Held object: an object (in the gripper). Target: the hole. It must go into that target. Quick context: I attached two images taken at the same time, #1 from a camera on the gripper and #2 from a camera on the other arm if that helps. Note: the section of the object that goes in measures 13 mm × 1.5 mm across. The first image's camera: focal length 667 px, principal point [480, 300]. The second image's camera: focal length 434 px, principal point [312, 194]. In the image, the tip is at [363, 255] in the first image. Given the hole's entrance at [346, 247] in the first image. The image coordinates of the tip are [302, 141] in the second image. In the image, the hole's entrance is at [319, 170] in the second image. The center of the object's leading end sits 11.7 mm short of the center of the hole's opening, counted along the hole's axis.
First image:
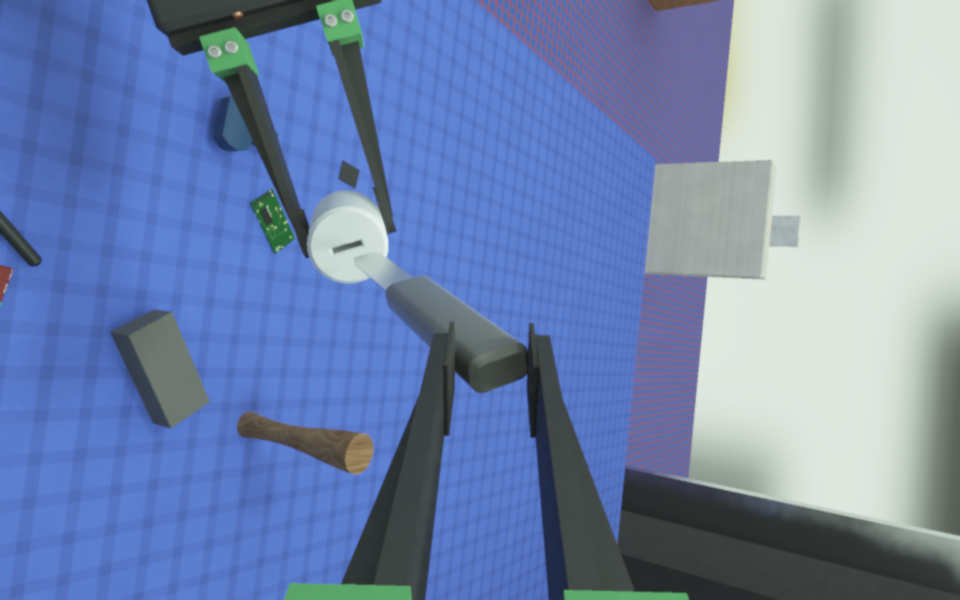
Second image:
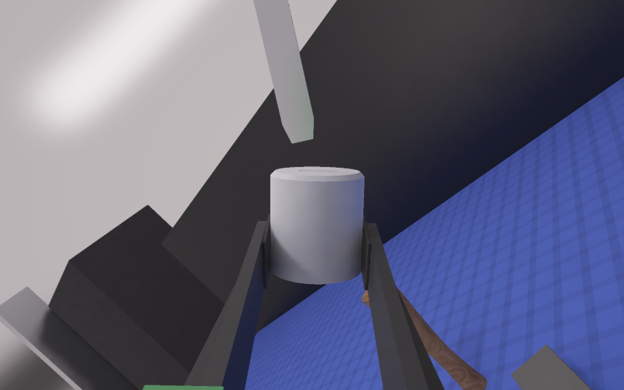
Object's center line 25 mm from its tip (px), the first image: [378, 267]
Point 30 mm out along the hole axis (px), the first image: [347, 266]
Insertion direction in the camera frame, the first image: [-0.19, -0.35, 0.92]
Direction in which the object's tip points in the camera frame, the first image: [-0.41, -0.27, 0.87]
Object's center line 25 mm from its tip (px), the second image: [288, 79]
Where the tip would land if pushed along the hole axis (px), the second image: [302, 169]
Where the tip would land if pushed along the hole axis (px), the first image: [362, 248]
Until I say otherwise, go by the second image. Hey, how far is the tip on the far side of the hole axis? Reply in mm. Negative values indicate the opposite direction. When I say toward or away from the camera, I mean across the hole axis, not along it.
3
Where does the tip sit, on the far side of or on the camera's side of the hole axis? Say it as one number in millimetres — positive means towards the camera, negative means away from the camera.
-3
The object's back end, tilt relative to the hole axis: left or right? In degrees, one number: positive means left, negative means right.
13
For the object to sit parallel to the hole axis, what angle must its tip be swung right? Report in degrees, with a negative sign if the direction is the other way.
-13
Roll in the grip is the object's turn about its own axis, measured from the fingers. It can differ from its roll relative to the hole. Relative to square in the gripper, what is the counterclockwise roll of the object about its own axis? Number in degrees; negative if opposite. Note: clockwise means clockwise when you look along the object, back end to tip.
11
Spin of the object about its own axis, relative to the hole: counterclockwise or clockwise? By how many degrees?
Clockwise, 5°
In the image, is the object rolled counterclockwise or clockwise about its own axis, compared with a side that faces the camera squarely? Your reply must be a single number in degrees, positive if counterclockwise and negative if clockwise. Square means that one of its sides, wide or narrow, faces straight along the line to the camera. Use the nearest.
-7
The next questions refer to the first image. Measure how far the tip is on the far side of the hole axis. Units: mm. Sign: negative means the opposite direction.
1
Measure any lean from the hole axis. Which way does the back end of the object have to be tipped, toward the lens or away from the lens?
Away from the lens
